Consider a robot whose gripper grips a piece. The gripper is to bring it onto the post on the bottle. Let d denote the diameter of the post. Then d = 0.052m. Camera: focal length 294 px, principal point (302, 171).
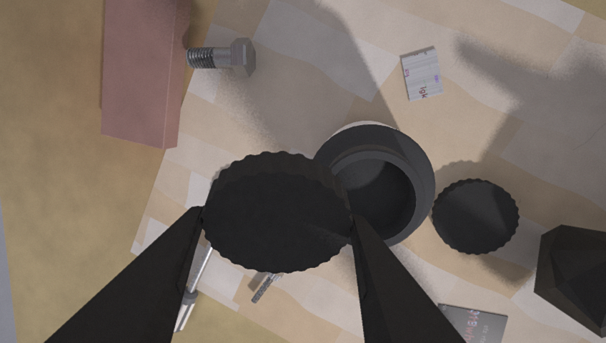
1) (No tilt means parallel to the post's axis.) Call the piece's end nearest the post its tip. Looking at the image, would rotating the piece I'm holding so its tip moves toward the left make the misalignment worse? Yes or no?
Yes

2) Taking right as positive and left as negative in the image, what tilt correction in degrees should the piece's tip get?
16°

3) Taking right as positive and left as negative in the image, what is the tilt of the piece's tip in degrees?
-16°

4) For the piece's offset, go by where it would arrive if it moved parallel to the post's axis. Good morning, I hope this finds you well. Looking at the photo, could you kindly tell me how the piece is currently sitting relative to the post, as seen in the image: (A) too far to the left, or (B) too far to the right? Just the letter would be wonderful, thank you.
A

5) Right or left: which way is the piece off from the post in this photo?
It's off to the left.

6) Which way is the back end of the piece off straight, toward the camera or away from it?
Away from the camera, by 23°.
